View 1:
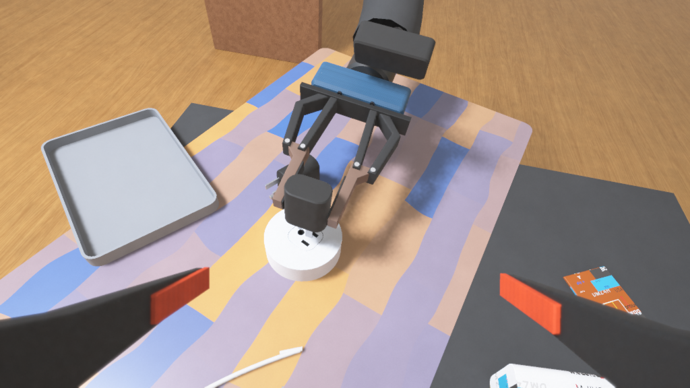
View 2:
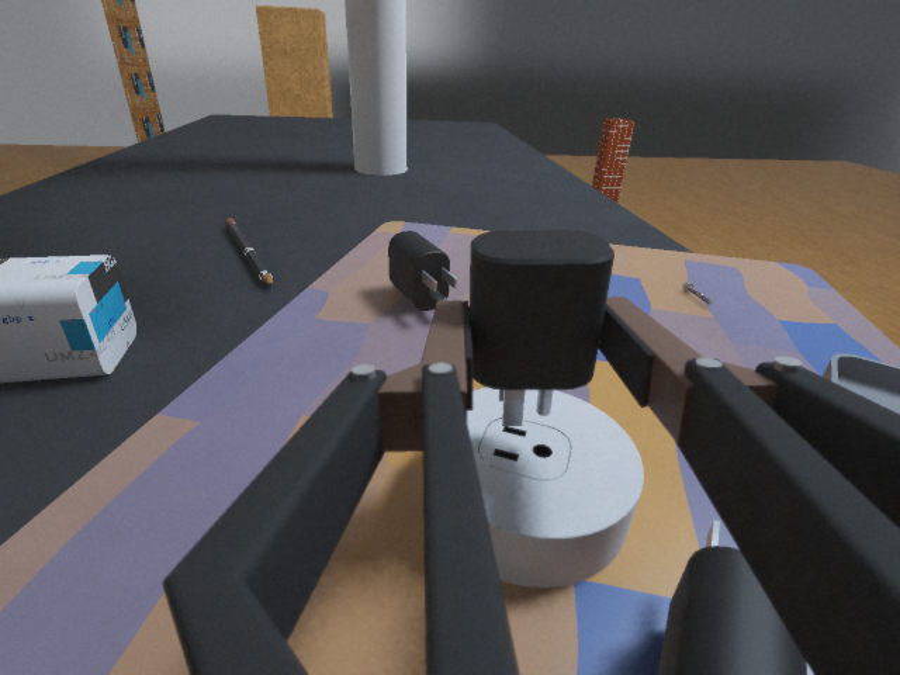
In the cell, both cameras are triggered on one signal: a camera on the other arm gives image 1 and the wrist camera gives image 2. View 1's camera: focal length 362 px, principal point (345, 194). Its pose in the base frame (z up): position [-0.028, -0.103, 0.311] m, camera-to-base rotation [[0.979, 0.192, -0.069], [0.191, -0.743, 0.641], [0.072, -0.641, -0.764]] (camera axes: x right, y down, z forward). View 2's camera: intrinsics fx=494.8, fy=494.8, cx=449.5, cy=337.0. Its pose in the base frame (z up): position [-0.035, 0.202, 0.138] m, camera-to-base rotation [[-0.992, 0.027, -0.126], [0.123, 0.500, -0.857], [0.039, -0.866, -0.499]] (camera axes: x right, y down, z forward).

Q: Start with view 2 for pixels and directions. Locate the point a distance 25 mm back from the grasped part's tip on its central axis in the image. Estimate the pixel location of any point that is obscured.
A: (531, 348)
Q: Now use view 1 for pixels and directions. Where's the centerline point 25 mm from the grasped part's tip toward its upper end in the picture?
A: (307, 213)
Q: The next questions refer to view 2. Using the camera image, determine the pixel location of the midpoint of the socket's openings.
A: (525, 446)
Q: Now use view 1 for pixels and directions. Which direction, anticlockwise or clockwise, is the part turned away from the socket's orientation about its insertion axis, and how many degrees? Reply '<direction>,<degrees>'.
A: anticlockwise,19
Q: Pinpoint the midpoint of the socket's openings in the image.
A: (305, 235)
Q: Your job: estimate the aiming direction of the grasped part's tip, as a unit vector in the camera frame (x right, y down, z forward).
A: [-0.12, 0.64, 0.76]
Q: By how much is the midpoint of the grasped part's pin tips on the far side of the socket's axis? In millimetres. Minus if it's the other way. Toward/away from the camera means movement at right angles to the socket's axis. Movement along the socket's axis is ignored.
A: -2
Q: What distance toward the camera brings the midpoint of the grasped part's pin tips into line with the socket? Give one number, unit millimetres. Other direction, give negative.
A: -2
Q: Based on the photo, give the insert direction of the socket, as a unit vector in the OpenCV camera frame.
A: [-0.07, 0.64, 0.76]
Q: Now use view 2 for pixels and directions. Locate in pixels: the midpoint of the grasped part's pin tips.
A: (525, 412)
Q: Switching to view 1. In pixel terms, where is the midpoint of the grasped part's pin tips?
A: (306, 229)
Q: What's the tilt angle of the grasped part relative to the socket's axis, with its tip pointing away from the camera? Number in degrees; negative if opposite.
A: 0
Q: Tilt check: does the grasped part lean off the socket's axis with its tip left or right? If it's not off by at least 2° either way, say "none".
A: Left
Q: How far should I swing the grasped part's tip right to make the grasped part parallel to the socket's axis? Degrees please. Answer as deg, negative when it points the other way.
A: 3
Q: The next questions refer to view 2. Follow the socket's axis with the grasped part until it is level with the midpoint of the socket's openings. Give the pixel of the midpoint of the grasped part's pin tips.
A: (520, 442)
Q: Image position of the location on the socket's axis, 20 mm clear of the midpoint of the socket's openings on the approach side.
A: (532, 399)
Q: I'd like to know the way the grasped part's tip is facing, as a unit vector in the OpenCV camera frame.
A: [0.00, 0.86, 0.51]
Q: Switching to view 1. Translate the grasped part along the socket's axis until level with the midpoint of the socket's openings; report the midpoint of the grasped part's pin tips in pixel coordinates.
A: (306, 237)
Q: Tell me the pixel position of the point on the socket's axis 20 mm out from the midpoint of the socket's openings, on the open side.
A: (305, 223)
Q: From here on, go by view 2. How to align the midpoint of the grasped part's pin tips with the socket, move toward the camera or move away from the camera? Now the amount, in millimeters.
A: 1 mm toward
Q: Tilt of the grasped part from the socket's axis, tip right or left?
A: Right
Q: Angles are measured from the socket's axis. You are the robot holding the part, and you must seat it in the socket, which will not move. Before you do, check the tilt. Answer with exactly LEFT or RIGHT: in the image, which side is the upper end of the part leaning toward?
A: LEFT
